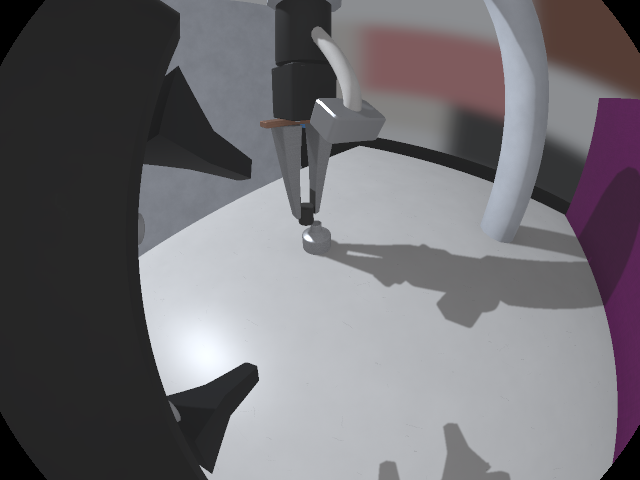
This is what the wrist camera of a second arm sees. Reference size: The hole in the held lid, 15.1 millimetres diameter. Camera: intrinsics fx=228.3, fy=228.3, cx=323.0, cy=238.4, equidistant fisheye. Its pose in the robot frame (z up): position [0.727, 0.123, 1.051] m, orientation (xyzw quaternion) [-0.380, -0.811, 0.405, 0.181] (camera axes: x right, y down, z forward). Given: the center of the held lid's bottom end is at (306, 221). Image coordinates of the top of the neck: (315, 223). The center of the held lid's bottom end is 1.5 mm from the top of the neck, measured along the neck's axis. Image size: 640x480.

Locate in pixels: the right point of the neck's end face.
(321, 222)
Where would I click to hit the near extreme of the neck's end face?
(316, 226)
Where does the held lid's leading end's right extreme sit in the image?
(313, 221)
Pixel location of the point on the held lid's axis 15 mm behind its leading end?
(305, 211)
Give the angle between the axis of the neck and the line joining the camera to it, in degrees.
57 deg
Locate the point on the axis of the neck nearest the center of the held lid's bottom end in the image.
(315, 222)
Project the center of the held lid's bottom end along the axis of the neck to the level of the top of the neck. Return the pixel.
(306, 222)
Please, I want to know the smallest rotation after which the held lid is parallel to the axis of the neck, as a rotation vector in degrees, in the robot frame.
[1, 1, 0]
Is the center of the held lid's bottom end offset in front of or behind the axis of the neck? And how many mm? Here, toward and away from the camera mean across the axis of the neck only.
Hard to tell from this view: somewhere between 0.0 mm and 10.0 mm behind. I'd look again from closer, or from another side.
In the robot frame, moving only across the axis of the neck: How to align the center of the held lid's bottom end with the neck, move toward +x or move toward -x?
-x
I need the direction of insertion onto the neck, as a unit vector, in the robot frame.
[0.00, 0.00, -1.00]
